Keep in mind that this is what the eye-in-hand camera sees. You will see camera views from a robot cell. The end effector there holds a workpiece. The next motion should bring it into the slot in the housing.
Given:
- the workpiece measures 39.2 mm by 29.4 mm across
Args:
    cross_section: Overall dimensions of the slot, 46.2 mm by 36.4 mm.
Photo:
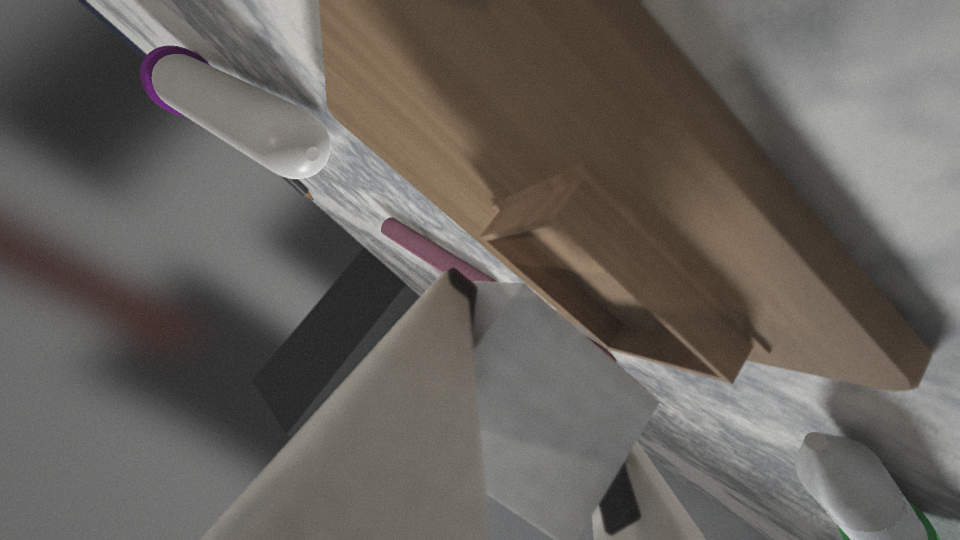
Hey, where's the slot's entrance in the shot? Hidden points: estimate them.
(588,300)

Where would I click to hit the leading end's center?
(558,333)

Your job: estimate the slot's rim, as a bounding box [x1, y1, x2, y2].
[485, 224, 720, 378]

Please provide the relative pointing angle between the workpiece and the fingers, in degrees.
58

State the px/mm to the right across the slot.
4.6

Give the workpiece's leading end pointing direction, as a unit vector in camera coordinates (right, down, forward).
[0.59, -0.78, 0.20]

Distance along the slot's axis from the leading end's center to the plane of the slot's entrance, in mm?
9.5 mm

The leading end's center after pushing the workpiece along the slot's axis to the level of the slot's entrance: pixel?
(581,300)

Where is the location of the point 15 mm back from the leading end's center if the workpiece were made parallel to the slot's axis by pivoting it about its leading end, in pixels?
(521,389)

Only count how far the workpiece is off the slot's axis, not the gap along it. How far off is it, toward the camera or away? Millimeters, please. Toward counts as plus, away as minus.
-2.8 mm

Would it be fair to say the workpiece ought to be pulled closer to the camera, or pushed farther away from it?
pulled

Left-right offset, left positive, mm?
1.3 mm

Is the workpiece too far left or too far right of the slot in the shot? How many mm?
Left, 1.3 mm

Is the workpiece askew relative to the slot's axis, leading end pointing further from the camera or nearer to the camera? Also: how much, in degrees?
0 degrees

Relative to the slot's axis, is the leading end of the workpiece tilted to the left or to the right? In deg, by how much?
0 degrees

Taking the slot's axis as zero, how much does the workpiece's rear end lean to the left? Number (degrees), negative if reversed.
0

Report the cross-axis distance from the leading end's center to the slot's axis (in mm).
3.1
